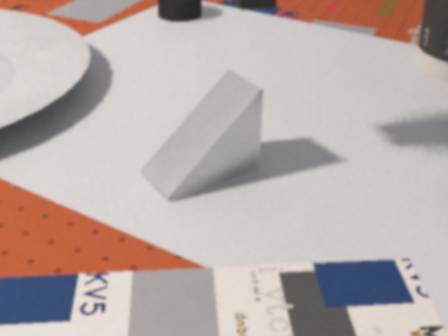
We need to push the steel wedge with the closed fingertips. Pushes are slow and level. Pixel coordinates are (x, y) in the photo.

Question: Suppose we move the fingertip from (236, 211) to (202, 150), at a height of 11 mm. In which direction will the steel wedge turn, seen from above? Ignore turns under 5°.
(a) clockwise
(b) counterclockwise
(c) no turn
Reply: a
